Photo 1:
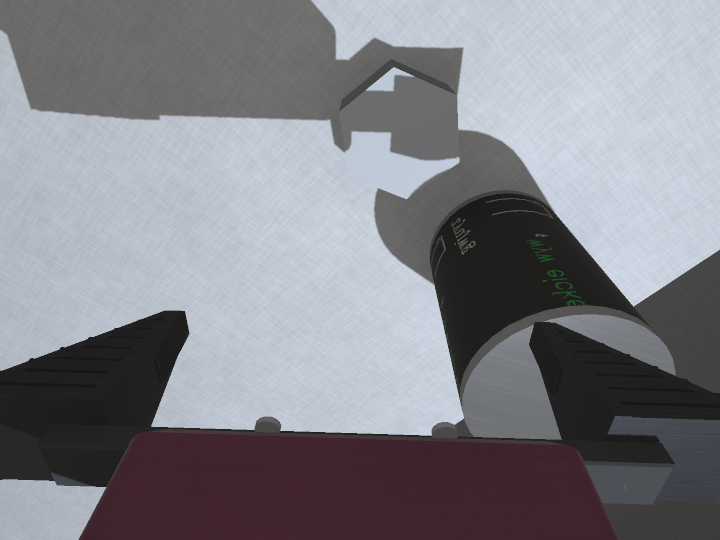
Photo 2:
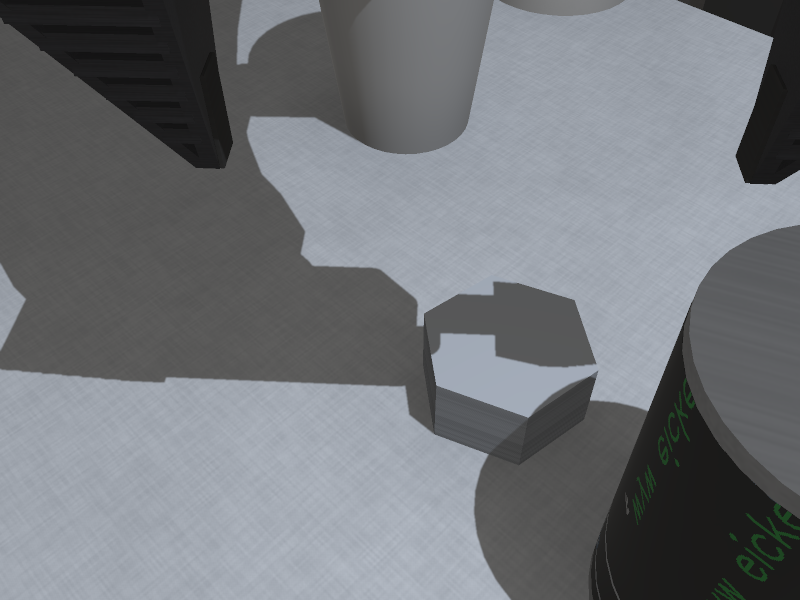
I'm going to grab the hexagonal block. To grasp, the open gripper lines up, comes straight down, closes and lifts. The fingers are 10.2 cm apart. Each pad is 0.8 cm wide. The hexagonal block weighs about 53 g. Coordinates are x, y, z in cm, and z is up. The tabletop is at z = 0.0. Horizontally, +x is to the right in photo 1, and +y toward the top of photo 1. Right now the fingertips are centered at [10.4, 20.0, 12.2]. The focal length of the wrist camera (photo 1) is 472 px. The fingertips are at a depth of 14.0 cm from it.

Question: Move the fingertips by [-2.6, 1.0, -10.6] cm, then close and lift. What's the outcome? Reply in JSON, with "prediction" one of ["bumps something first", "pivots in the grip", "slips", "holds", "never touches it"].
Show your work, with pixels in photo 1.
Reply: Open fingertips: [203, 172] and [415, 178]
Their height above the table: 1.6 cm
Way in: a finger hits the hexagonal block at [419, 178].
Answer: {"prediction": "bumps something first"}
